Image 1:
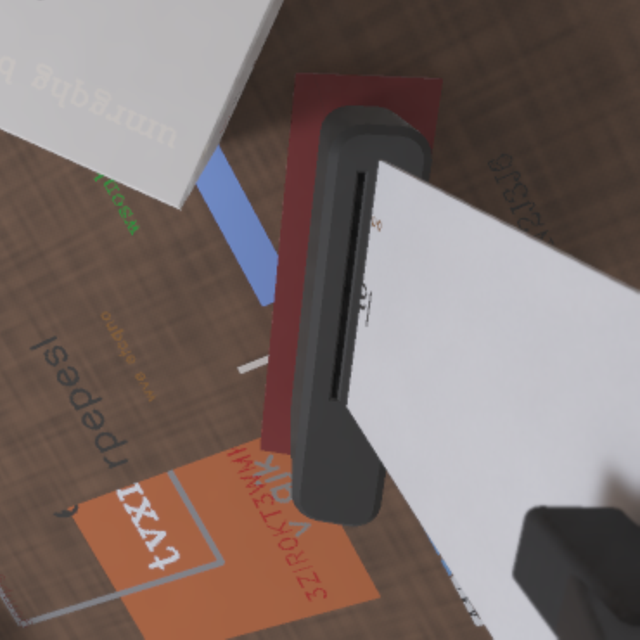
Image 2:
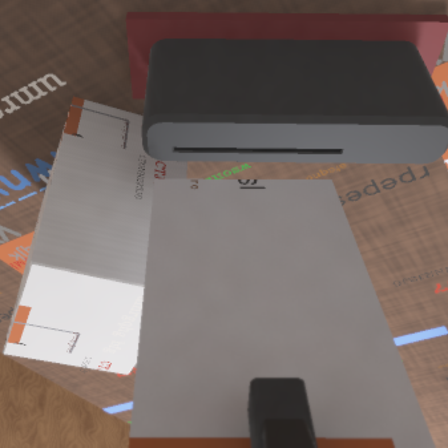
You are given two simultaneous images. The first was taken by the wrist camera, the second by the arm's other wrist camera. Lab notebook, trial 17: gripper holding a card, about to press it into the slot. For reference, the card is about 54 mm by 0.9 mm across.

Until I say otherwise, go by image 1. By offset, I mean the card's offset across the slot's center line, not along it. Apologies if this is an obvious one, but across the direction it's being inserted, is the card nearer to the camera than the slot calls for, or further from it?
nearer
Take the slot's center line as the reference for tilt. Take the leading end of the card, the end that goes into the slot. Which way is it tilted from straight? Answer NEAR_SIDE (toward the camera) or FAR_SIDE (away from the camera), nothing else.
NEAR_SIDE
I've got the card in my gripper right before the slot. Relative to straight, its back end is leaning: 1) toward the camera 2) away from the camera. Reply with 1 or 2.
2
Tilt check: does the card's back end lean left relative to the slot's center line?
no
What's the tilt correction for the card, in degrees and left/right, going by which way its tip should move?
12.7° right
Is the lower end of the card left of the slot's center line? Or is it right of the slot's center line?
right
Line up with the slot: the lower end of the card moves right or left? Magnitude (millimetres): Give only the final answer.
3.4 mm left
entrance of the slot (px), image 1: [347, 290]
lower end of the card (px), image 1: [364, 289]
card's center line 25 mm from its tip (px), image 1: [414, 341]
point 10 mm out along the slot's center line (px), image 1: [351, 306]
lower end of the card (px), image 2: [243, 180]
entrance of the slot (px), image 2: [257, 150]
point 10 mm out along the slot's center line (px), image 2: [259, 173]
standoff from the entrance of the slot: 14.2 mm
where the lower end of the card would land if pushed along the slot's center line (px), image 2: [240, 147]
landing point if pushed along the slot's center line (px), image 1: [357, 268]
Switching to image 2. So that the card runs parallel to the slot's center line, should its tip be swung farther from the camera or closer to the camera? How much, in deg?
13.6° closer
